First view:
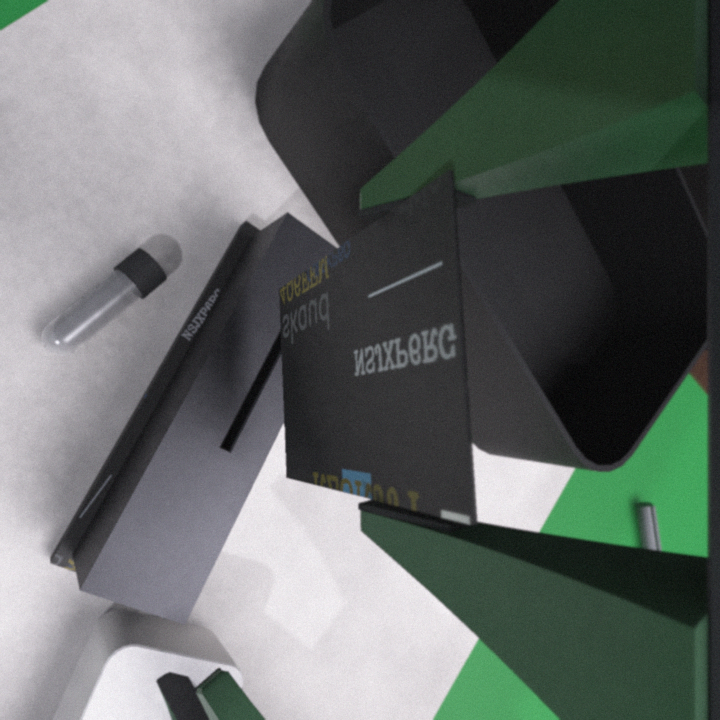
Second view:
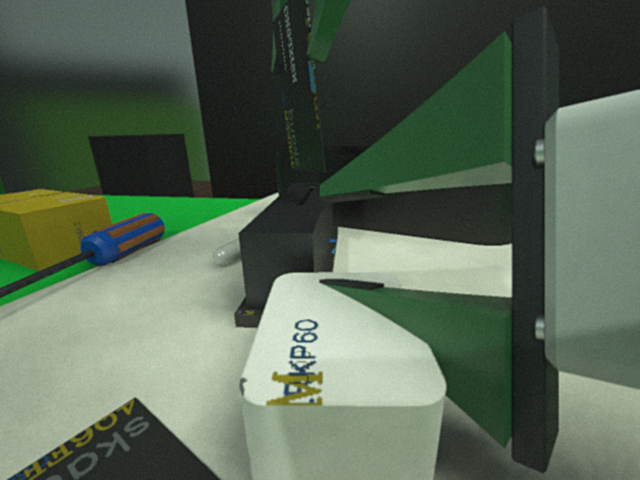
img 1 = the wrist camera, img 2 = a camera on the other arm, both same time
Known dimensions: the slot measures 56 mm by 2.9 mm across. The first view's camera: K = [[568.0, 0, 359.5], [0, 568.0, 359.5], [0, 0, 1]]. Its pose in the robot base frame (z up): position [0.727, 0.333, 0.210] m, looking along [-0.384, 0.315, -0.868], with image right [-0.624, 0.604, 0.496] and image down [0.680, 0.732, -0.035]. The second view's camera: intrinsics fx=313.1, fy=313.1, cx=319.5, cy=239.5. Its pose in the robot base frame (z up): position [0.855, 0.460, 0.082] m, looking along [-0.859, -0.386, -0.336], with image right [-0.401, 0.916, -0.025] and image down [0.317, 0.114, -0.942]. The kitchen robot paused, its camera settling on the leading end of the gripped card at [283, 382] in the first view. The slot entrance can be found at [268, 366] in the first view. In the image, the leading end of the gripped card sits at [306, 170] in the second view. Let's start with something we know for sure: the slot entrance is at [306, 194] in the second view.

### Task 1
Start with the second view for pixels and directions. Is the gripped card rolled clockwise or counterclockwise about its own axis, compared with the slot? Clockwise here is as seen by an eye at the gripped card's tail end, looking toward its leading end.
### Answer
Counterclockwise

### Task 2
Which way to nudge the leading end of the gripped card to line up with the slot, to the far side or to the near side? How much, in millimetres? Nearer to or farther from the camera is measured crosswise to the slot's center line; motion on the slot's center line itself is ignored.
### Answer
5.0 mm to the far side

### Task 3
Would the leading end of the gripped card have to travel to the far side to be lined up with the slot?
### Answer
Yes

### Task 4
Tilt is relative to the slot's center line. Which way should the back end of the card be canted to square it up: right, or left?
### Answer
It should be canted right.

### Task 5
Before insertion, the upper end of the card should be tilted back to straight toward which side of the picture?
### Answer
Right

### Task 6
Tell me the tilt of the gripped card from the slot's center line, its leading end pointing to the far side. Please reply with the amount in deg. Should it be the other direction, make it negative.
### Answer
-2

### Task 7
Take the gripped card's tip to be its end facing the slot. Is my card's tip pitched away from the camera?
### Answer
No.

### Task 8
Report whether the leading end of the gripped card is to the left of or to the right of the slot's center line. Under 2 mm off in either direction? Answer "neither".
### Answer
neither

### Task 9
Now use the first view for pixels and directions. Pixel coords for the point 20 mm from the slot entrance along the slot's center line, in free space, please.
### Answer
[293, 364]

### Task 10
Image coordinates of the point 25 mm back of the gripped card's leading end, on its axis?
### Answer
[315, 375]

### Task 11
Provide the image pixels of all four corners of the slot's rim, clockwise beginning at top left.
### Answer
[303, 288], [310, 293], [230, 450], [221, 446]

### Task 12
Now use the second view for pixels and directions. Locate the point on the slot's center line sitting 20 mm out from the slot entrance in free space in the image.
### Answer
[305, 162]

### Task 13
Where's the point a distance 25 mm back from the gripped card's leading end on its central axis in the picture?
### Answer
[301, 126]

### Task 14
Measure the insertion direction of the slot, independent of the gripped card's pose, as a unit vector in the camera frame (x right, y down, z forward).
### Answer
[0.02, 0.94, 0.34]

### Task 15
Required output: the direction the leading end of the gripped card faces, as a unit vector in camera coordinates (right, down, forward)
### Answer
[0.11, 0.95, 0.30]

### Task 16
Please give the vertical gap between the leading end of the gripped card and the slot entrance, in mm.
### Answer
15.7

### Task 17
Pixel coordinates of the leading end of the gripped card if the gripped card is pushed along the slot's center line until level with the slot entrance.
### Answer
[307, 196]

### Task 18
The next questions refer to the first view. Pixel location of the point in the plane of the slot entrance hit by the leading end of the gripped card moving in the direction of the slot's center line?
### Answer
[264, 382]
